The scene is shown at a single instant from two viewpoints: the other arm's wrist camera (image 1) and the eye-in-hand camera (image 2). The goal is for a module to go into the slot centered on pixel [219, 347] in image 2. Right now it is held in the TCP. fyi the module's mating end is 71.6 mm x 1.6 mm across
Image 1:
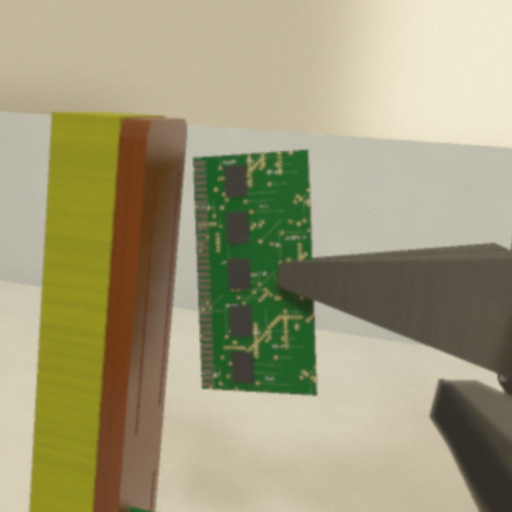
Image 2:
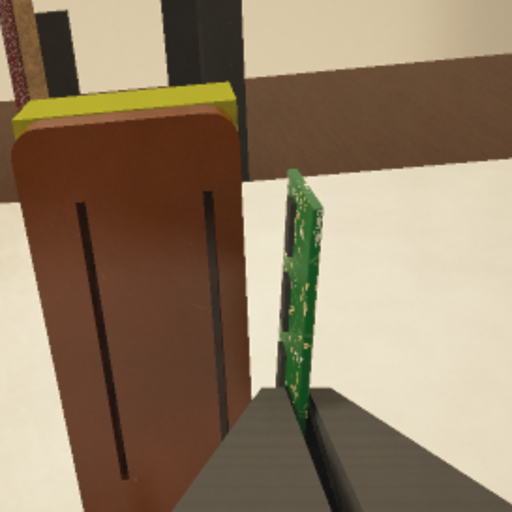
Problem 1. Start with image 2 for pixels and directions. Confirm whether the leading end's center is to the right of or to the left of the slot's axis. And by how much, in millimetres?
13 mm right
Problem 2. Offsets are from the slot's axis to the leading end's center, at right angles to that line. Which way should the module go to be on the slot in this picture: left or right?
left
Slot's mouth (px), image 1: (169, 291)
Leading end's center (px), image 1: (197, 273)
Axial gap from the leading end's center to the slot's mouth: 5 mm
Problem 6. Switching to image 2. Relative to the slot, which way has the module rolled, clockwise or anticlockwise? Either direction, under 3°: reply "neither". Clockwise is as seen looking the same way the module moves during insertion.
Clockwise
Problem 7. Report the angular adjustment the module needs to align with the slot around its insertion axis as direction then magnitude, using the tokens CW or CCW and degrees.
CCW 5
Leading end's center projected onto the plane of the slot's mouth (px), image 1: (180, 270)
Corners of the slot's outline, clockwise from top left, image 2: (203, 197), (213, 196), (231, 468), (223, 469)
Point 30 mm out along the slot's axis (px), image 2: (230, 441)
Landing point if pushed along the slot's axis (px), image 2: (277, 327)
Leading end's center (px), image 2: (281, 341)
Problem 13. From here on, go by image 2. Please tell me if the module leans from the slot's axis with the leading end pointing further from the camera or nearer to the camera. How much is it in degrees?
9° further
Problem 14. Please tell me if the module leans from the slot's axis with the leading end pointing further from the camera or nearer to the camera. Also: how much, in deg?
9° further
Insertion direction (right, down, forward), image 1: [-0.92, -0.12, 0.37]
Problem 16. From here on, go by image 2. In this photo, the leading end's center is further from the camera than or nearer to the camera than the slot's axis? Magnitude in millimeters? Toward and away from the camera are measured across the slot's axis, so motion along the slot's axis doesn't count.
2 mm nearer
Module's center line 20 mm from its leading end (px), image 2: (291, 387)
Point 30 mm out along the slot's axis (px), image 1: (271, 306)
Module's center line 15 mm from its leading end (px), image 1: (246, 273)
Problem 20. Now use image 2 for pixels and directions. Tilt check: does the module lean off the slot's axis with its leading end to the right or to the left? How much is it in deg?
2° right
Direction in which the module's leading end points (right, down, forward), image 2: [0.07, -0.30, 0.95]
